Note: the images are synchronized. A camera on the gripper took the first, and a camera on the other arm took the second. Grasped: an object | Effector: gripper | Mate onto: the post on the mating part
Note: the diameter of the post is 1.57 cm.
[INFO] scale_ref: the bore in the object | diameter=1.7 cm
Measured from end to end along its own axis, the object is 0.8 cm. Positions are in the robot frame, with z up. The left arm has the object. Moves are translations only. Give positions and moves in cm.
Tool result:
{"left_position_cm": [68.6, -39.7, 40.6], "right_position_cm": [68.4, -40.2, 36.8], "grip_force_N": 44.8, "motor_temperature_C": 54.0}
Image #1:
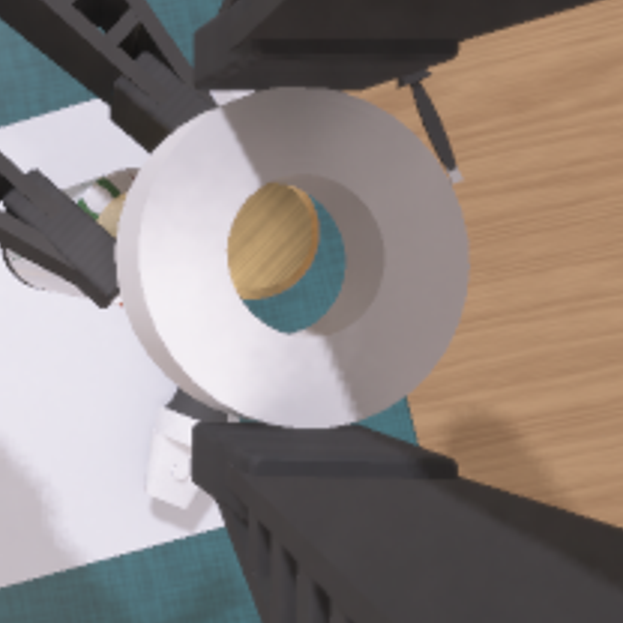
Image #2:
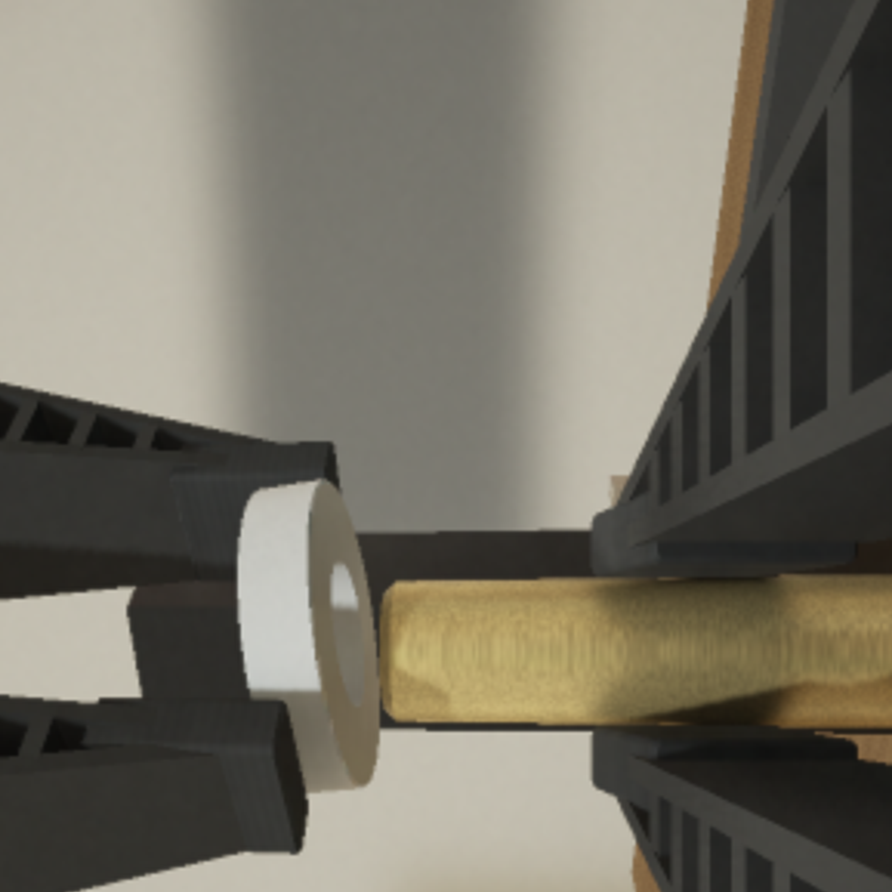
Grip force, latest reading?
44.8 N
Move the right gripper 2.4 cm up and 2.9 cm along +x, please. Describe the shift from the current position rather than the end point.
[2.9, 0.0, 2.4]
